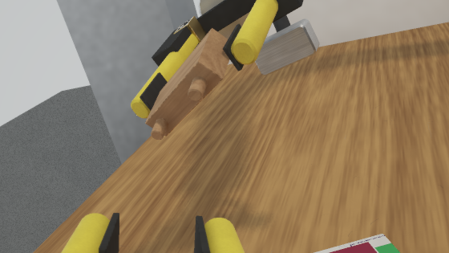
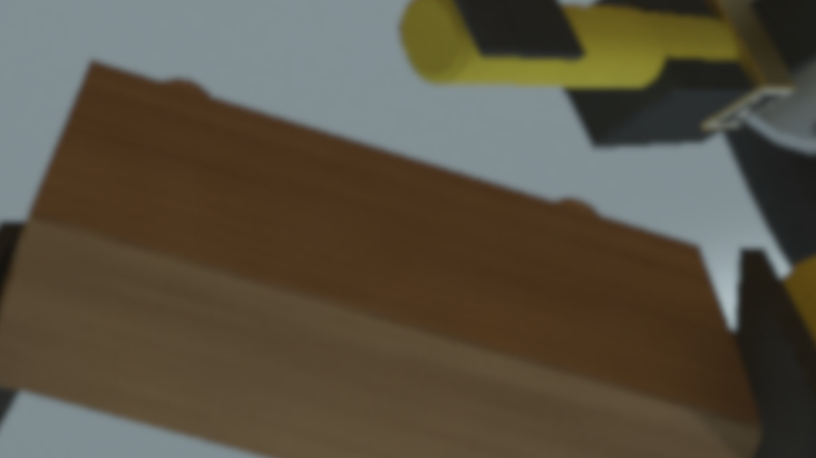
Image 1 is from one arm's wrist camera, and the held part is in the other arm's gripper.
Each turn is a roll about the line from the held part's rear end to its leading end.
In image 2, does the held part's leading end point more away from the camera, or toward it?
away
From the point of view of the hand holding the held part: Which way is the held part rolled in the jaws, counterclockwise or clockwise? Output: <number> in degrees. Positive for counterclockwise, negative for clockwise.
-17
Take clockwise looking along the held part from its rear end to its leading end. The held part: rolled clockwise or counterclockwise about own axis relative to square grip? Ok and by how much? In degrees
clockwise, 17°
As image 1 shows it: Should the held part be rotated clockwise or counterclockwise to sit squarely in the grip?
clockwise
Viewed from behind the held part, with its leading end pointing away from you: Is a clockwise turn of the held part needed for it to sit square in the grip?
no
